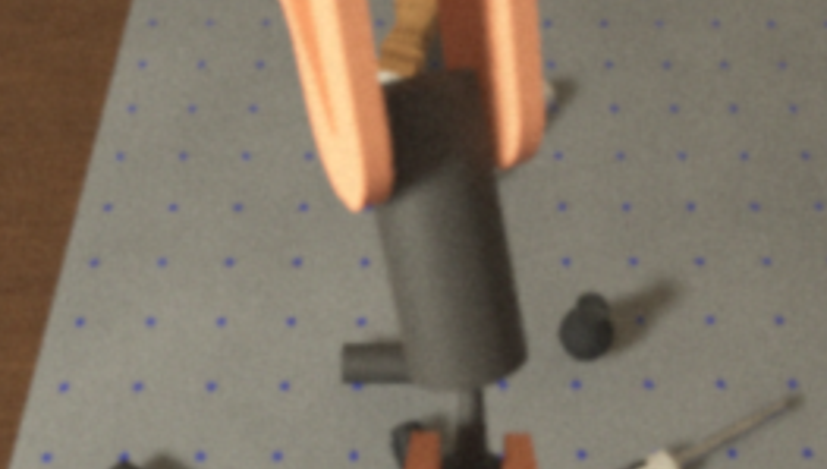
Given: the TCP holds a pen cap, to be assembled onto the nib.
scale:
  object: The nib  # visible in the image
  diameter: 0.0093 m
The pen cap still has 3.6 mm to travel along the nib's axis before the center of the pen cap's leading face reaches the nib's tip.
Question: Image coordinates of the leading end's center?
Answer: (469, 365)
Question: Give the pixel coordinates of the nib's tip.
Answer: (471, 386)
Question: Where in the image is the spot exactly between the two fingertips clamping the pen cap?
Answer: (432, 179)
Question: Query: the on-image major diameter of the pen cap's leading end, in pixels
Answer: 121 px
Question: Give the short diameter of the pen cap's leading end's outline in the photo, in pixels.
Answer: 48 px
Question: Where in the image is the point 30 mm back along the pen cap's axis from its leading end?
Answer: (419, 114)
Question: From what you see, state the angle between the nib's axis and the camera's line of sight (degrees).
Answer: 63°
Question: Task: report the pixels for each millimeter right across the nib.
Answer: 8.4
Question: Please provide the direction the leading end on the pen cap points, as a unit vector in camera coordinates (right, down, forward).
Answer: [0.18, 0.95, 0.25]
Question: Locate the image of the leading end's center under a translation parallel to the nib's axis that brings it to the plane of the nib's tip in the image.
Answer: (469, 393)
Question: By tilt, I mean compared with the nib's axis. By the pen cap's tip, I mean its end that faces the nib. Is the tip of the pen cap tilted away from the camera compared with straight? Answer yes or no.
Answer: no
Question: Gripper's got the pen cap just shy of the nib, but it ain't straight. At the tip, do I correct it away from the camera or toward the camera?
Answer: Away
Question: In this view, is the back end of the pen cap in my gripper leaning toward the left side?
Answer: Yes
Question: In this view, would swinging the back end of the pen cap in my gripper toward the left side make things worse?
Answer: Yes
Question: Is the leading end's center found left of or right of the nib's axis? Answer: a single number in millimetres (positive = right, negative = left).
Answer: -0.2
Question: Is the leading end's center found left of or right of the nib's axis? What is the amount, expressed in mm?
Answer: Left, 0.2 mm
